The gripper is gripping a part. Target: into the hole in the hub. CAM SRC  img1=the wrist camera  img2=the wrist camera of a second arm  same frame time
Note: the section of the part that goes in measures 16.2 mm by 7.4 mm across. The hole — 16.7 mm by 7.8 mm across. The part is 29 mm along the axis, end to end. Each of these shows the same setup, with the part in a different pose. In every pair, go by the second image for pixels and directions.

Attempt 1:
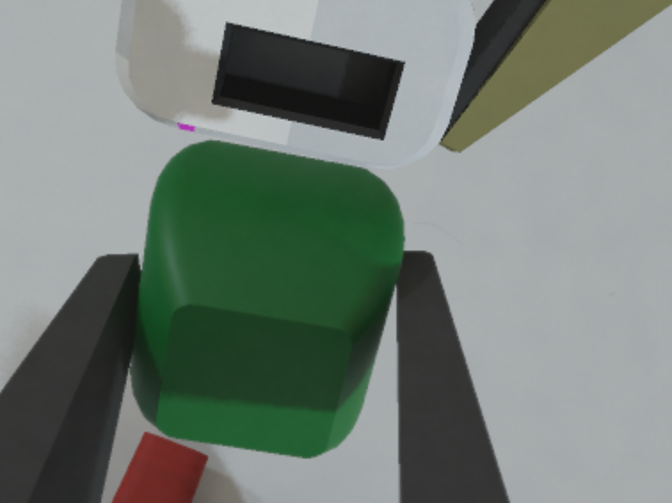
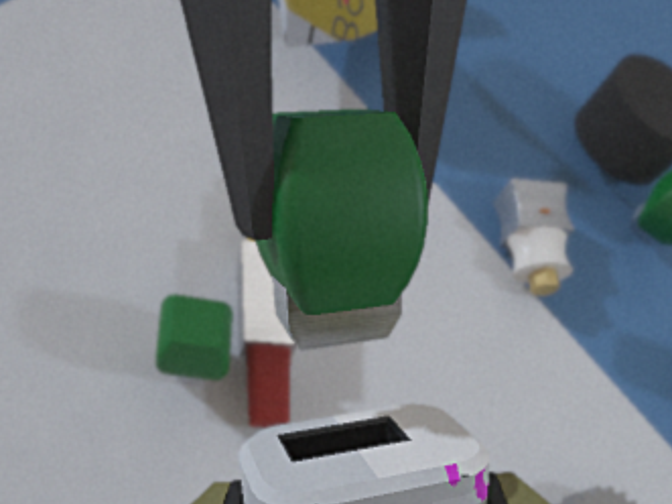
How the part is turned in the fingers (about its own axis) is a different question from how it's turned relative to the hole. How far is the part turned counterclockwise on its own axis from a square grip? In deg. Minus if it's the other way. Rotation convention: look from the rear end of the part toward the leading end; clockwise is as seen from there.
-13
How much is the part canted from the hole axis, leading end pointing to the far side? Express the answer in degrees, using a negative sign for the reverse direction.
0
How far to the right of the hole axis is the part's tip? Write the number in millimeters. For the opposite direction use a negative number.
-0.1
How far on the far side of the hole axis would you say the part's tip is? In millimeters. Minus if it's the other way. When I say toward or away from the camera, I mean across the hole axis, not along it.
3.8
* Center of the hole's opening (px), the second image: [343, 437]
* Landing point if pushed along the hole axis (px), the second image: [342, 426]

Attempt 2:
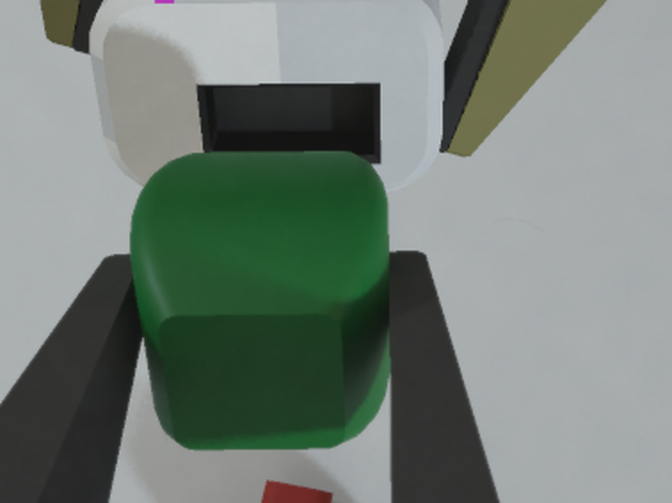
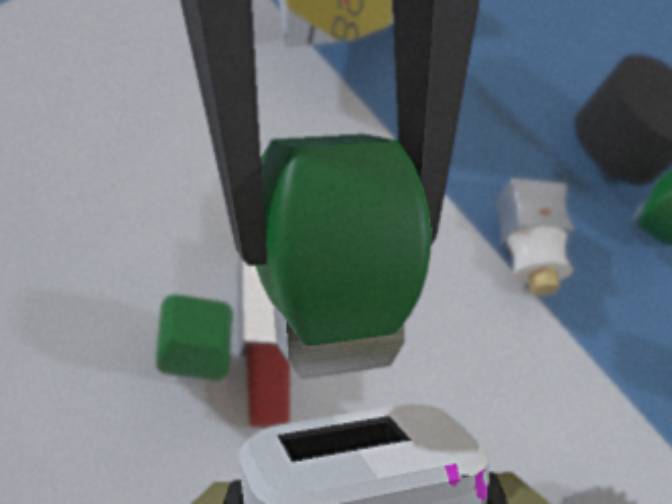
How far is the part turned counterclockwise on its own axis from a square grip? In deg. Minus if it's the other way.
0
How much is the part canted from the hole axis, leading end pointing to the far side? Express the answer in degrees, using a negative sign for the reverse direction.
0
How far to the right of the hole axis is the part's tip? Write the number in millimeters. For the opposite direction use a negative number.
0.0
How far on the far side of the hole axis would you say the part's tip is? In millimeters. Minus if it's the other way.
0.0
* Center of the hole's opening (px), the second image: [343, 437]
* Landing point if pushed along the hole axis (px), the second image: [343, 437]

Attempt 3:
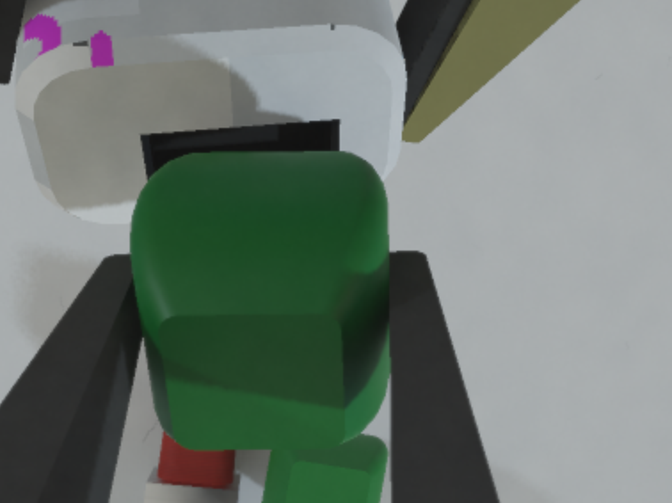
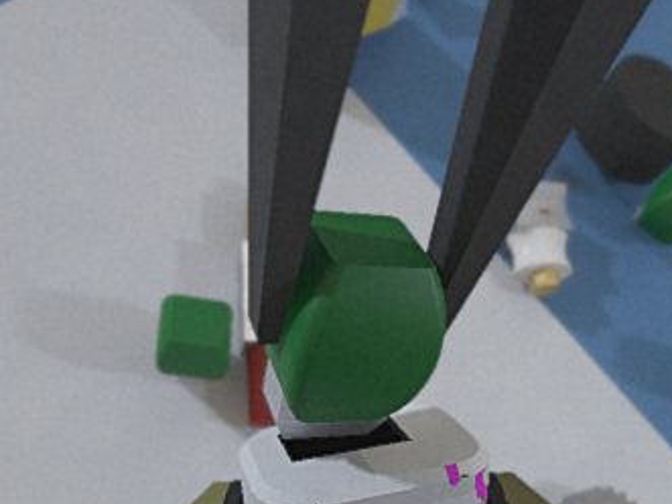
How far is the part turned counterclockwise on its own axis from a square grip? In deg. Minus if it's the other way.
0
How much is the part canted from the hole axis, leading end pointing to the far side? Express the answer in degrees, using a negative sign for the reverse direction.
15
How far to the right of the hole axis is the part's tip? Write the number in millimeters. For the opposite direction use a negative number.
-3.2
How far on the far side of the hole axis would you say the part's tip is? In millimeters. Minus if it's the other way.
-0.9
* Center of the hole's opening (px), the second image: [343, 437]
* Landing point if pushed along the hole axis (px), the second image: [321, 441]

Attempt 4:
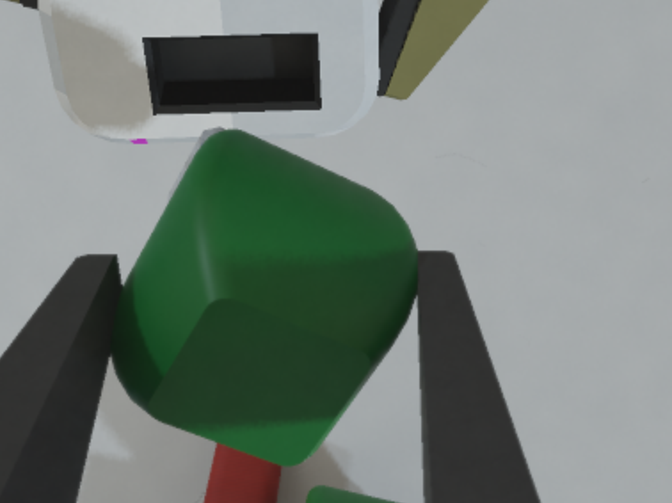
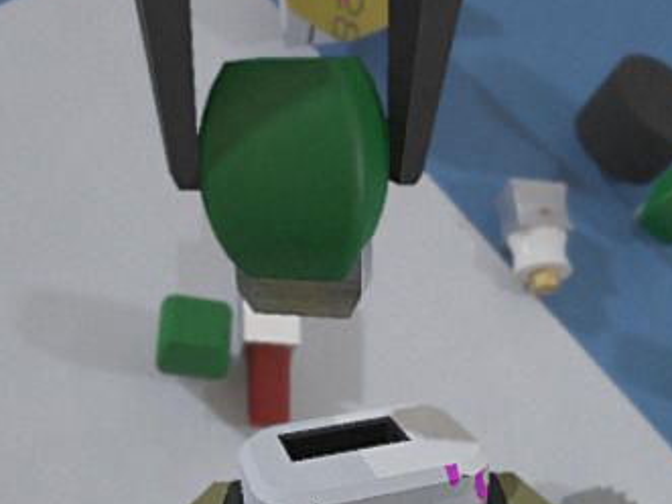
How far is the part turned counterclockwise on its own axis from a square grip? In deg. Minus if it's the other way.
-30
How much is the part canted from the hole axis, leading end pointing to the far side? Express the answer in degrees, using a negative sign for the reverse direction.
2
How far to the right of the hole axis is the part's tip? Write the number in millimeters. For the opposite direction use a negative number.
-4.2
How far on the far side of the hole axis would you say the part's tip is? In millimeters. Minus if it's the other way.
-0.8
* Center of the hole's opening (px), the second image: [343, 437]
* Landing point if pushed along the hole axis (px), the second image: [315, 441]
